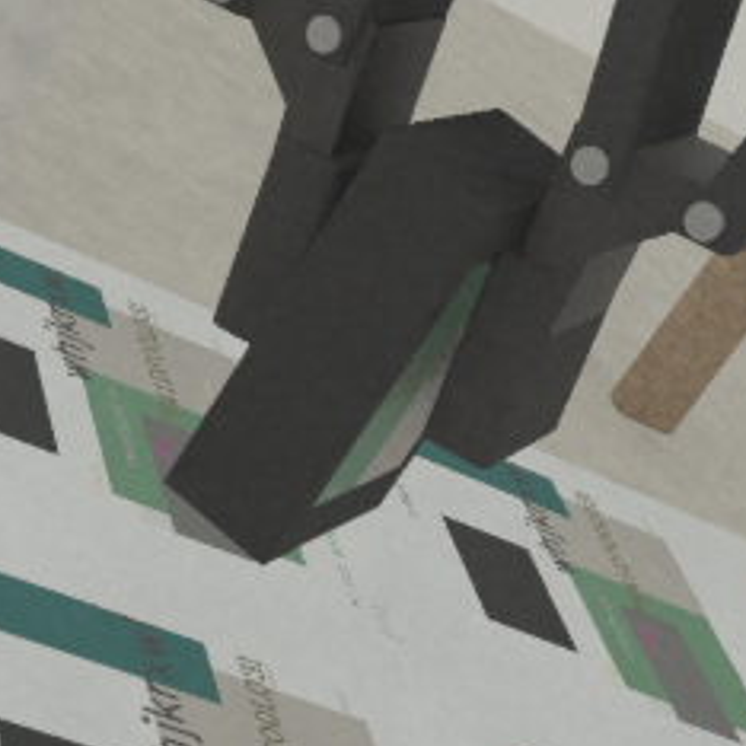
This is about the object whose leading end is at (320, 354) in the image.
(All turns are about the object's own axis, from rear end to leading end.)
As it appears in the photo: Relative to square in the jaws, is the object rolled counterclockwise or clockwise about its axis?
Clockwise
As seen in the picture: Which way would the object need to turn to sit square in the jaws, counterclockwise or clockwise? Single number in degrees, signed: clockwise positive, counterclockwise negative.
-11.5
